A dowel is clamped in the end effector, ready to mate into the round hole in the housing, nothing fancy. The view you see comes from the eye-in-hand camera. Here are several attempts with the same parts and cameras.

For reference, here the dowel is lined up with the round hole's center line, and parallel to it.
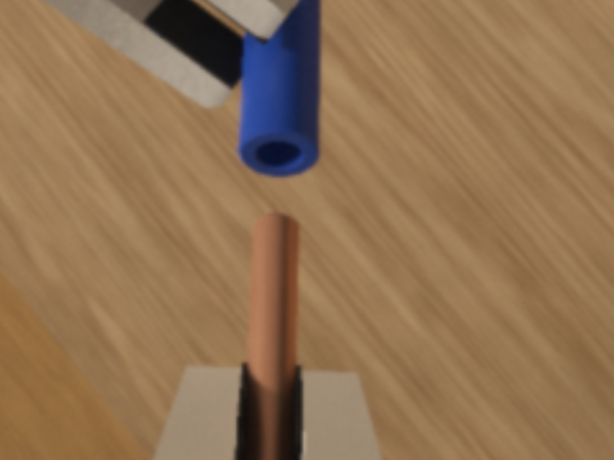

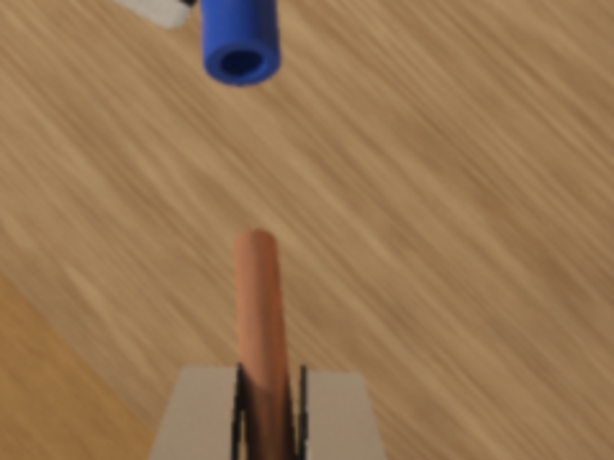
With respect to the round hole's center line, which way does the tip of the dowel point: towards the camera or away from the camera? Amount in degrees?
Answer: Away, 14°

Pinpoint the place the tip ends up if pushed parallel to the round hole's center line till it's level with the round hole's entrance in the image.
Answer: (246, 95)

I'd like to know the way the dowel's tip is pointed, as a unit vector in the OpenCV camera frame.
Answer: [-0.04, -0.66, 0.75]

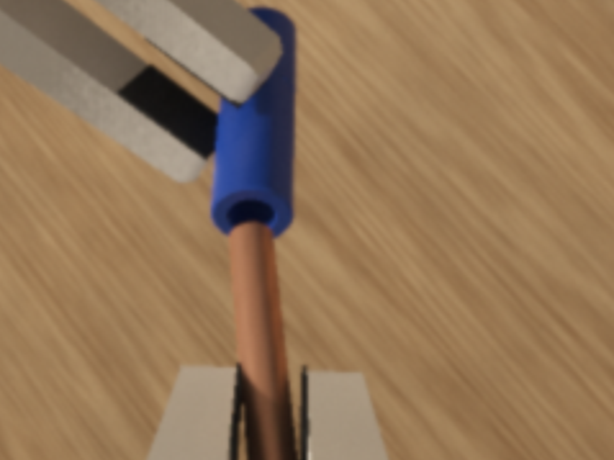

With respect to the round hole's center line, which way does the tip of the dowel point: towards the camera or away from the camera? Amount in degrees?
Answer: Towards, 3°

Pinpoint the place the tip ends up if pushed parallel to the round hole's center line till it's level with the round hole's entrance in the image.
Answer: (251, 223)

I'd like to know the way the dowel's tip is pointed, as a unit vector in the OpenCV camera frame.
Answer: [-0.06, -0.71, 0.70]

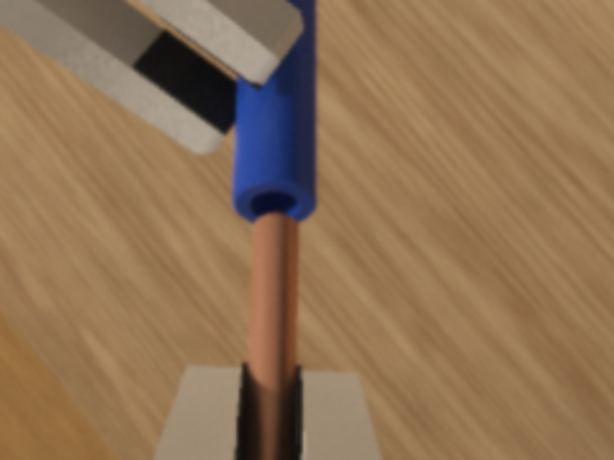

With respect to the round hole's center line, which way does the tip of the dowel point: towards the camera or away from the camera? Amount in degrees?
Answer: Towards, 1°

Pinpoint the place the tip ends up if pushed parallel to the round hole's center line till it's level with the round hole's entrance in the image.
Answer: (276, 211)

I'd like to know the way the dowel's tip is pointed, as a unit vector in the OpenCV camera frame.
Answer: [0.05, -0.80, 0.60]

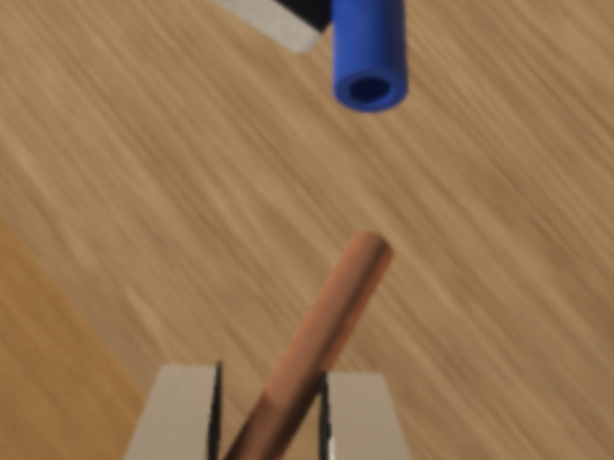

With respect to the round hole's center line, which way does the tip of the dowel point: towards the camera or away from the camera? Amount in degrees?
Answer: Away, 4°

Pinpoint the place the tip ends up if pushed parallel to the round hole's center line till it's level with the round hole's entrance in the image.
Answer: (371, 71)

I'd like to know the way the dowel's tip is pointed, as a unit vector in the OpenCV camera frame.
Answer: [0.48, -0.69, 0.54]
